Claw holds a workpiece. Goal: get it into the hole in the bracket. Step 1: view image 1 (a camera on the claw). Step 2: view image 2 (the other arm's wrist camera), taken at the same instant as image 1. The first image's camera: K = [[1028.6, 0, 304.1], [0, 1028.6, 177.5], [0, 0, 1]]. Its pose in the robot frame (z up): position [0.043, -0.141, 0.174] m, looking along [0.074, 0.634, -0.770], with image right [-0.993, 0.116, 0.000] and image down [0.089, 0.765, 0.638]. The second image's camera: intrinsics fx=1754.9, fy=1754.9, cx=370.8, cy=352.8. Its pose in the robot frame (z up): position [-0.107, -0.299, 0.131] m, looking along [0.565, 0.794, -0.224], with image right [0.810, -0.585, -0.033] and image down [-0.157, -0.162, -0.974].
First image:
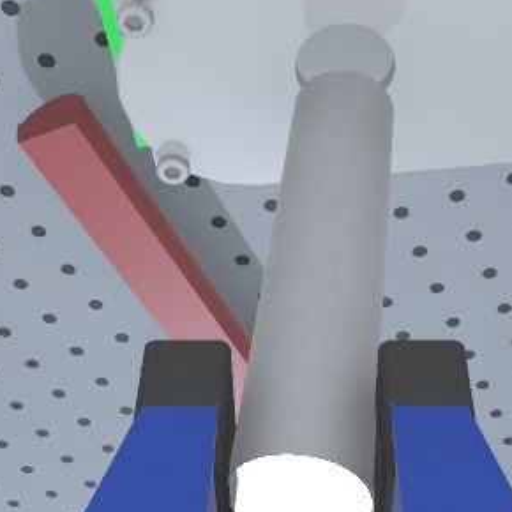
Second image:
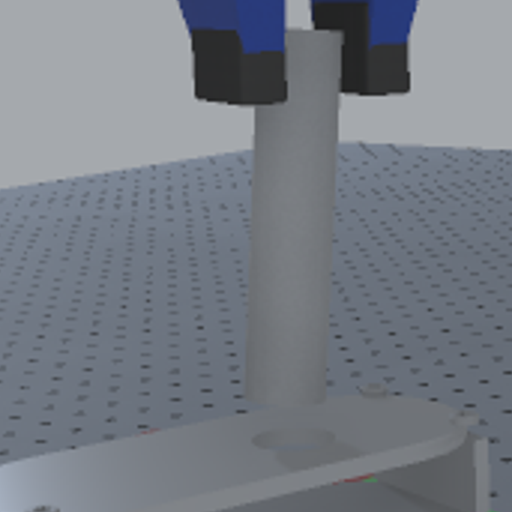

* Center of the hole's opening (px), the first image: (345, 66)
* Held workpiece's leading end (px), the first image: (343, 111)
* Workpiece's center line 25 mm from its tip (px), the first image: (329, 234)
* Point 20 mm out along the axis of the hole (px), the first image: (349, 154)
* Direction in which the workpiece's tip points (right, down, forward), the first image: [0.10, -0.64, 0.76]
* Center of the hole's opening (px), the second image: (293, 438)
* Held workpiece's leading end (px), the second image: (284, 398)
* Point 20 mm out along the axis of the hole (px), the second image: (288, 322)
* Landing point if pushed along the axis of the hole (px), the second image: (286, 434)
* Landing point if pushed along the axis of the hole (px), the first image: (342, 85)
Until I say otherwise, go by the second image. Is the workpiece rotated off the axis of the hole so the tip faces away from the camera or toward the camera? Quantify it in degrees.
Toward, 3°
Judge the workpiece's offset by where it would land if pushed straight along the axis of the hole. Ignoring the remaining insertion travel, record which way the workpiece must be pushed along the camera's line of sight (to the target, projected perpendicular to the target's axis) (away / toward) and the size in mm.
Toward, 3 mm
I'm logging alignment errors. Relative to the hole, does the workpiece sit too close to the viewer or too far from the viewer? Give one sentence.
It sits too far from the viewer.
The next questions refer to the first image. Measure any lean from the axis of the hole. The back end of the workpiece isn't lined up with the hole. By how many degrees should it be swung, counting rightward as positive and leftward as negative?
+6°
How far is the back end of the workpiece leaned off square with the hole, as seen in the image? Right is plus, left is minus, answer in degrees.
-6°
